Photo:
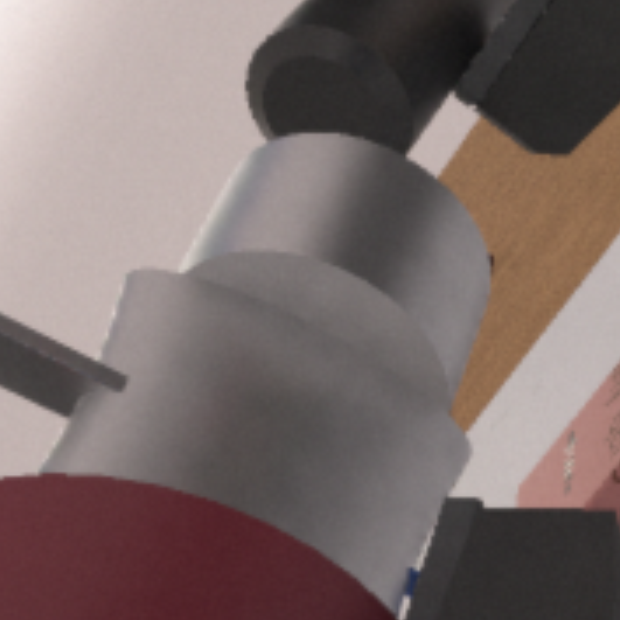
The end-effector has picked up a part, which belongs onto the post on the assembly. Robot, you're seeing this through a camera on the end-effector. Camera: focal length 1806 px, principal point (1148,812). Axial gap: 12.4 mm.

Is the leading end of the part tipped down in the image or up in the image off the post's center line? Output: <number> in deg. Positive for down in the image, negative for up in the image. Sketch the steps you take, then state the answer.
Leading end at (359,249)
30 mm back along its center line: (212,582)
If it were straight, that would be at (184,507)
The difference has a component of 85.5 px down in the image
At about 18.99 px/mm, that's 85.5 / 18.99 = 4.5 mm
Its tail end leans asin(4.5 / 30) = 9° that way, so its leading end points up in the image
So: -9

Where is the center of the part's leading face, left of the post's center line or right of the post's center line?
Right

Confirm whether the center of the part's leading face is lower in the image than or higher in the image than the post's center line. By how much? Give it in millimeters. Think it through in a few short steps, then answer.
Leading end at (359,249), post at (323,115)
Gap along the axis ≈ 12.4 mm
Pushed straight on, it lands at (412,171)
Its miss has a component of 59.8 px down in the image
Scale that way ≈ 16.04 px/mm
Offset = 59.8 / 16.04 = 3.7 mm
So: Lower, 3.7 mm

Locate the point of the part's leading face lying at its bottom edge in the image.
(398,356)

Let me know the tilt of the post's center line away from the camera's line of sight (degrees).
27°

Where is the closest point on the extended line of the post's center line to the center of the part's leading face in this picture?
(262,189)
